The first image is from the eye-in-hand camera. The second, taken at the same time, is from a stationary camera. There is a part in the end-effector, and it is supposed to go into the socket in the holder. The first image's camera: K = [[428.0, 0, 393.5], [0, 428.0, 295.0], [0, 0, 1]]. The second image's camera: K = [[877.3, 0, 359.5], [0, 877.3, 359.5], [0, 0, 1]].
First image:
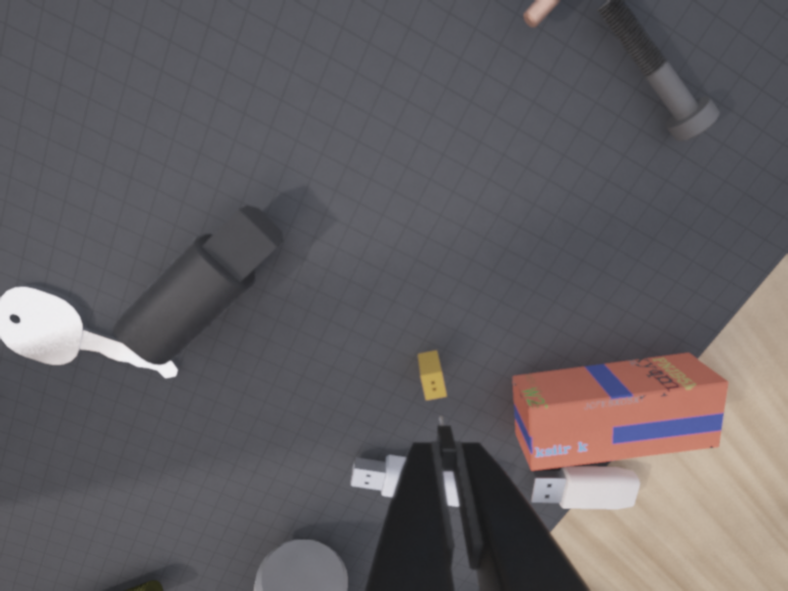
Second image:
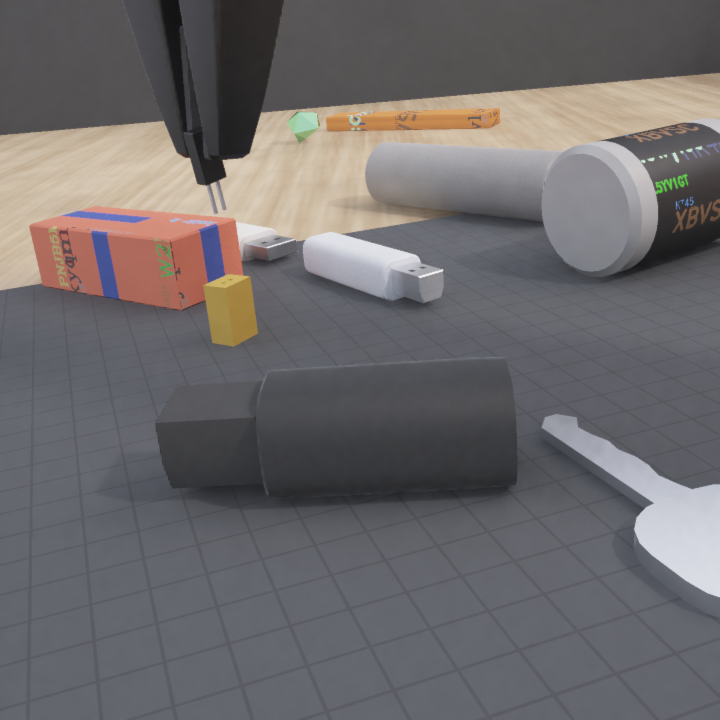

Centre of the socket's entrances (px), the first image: (433, 386)
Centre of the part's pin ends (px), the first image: (440, 421)
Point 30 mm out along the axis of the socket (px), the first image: (444, 449)
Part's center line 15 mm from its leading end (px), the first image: (446, 450)
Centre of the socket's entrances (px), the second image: (226, 280)
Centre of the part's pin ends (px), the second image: (220, 211)
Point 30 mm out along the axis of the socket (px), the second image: (208, 154)
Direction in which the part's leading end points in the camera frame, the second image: [0.18, 0.86, 0.48]
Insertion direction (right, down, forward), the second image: [0.08, 0.92, 0.37]
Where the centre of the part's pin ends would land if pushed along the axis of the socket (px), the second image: (230, 279)
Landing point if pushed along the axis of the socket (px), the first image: (435, 389)
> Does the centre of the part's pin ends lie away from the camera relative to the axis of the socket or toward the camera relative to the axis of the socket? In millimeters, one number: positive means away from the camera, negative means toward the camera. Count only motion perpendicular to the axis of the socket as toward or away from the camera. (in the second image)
1.2
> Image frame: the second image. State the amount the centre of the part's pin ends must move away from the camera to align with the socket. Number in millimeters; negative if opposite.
-1.2
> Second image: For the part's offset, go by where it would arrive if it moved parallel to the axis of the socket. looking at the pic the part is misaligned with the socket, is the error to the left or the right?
to the right
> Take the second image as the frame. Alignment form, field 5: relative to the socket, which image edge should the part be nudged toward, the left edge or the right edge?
Left edge
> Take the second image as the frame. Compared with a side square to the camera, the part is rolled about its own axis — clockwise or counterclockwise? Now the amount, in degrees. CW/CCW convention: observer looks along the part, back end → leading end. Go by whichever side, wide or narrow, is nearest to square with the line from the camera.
Hard to tell from this view: probably between 28° counterclockwise and 62° counterclockwise. I'd look again from closer, or from another side.
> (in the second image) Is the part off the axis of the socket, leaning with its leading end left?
No
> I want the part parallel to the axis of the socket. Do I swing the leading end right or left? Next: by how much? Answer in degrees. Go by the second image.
Left, 7°
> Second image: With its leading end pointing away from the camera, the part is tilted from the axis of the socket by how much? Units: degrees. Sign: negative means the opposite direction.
6
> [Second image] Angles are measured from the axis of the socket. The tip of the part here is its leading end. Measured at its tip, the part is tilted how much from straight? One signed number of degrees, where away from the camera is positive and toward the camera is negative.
+6°
